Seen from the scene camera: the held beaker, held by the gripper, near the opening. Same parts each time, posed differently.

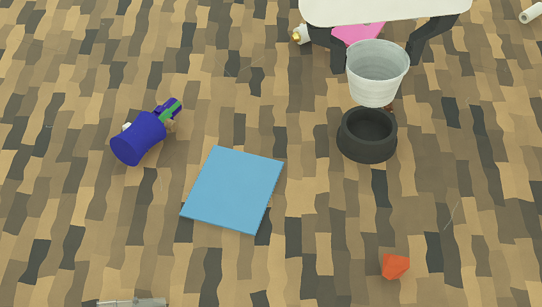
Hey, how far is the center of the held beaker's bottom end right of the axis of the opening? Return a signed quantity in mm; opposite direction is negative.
-2.4
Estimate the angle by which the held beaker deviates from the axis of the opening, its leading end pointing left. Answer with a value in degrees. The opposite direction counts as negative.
-3
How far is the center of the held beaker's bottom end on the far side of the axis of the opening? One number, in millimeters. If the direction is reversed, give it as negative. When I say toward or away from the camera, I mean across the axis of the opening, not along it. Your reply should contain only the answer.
6.0
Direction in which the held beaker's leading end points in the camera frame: [0.01, 0.69, 0.73]

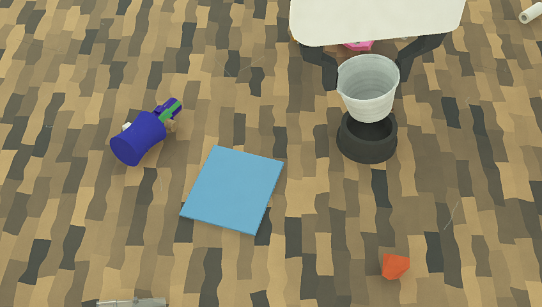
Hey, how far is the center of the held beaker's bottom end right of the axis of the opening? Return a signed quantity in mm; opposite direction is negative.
-2.2
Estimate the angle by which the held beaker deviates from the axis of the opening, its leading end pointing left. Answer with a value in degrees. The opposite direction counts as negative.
-12
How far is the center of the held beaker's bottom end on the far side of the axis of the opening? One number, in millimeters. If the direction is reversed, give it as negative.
5.4
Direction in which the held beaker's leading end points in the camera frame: [0.19, 0.63, 0.76]

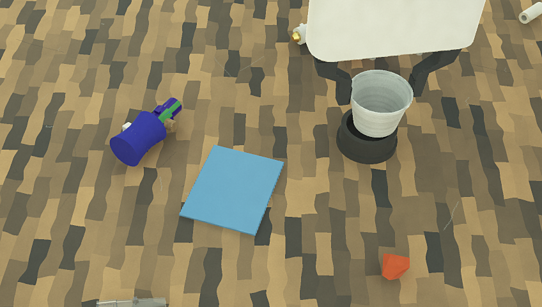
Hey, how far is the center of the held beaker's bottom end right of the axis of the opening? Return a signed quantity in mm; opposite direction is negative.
3.7
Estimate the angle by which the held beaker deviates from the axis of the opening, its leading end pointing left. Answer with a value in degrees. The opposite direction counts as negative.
-1
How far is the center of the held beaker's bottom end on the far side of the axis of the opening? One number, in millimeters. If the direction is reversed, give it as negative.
1.2
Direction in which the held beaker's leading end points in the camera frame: [-0.02, 0.68, 0.73]

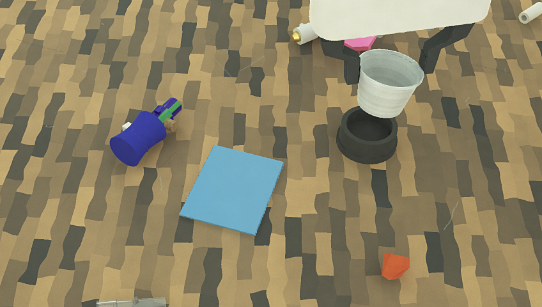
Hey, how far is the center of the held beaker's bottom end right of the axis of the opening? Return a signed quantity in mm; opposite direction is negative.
4.5
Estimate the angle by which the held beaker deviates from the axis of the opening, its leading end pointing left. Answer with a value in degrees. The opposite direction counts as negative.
5
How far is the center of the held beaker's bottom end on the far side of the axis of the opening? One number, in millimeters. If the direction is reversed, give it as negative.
-8.6
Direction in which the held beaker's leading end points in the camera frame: [-0.15, 0.76, 0.64]

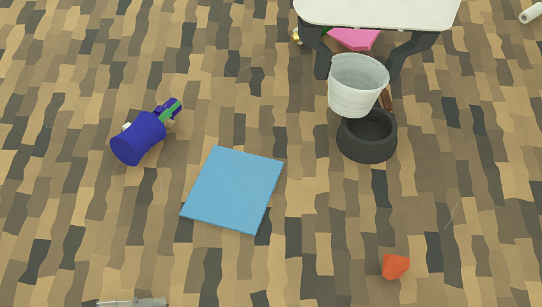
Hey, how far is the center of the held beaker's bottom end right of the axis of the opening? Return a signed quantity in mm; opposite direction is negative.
-18.2
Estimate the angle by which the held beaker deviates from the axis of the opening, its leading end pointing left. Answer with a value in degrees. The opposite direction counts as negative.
5
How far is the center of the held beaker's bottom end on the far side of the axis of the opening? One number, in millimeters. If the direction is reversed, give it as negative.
10.5
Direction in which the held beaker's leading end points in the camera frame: [-0.14, 0.74, 0.66]

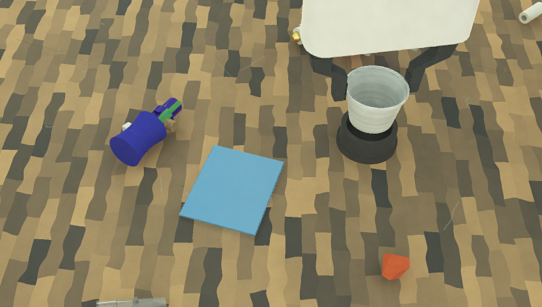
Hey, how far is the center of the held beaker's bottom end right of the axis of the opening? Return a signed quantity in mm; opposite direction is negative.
0.0
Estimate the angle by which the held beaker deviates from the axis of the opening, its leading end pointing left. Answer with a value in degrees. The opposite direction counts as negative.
0
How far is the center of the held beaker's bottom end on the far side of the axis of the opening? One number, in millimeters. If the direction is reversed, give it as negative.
0.0
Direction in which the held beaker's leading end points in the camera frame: [-0.04, 0.69, 0.72]

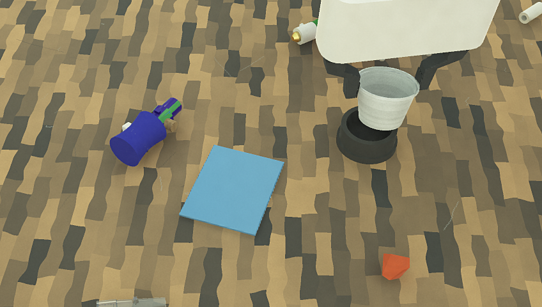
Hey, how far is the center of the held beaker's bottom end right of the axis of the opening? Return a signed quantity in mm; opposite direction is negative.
7.2
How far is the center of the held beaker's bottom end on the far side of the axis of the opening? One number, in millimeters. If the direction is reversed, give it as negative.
2.8
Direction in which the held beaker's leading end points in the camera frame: [-0.08, 0.82, 0.57]

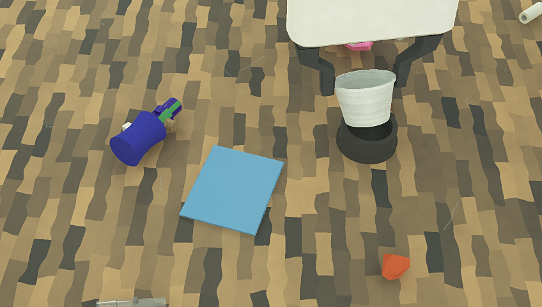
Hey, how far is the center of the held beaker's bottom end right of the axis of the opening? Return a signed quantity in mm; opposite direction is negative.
-2.5
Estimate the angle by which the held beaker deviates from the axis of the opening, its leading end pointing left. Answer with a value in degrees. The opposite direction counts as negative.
-15
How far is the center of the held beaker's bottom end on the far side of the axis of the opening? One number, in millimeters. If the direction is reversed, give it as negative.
-5.2
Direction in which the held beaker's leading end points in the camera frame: [0.14, 0.92, 0.37]
